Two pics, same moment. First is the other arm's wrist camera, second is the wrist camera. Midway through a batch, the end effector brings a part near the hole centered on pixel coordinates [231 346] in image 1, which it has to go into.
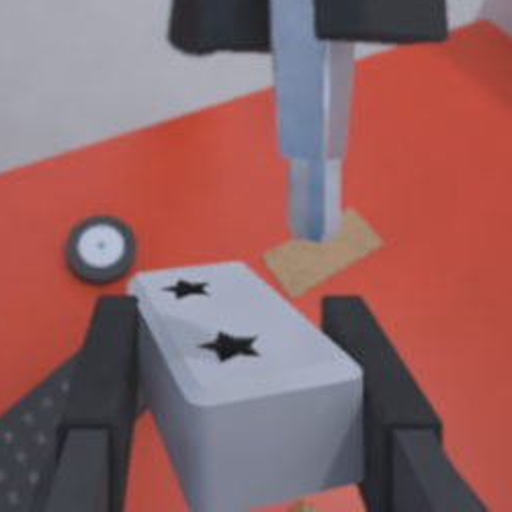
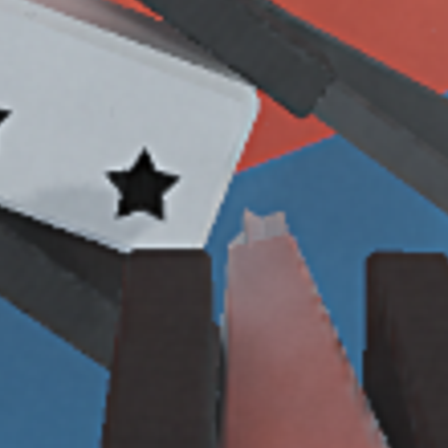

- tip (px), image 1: (310, 238)
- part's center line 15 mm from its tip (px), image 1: (312, 130)
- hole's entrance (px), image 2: (142, 187)
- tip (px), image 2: (259, 232)
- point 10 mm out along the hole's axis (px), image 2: (141, 223)
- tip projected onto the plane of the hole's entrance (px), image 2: (247, 164)
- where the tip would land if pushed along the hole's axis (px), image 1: (315, 376)
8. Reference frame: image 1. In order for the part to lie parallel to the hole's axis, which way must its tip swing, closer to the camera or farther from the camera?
farther
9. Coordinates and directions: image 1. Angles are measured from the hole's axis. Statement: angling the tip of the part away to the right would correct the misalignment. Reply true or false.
true
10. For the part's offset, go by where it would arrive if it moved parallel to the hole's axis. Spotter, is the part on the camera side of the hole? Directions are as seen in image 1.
Yes
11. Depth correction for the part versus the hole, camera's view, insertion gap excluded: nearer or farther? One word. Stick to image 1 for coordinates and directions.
farther
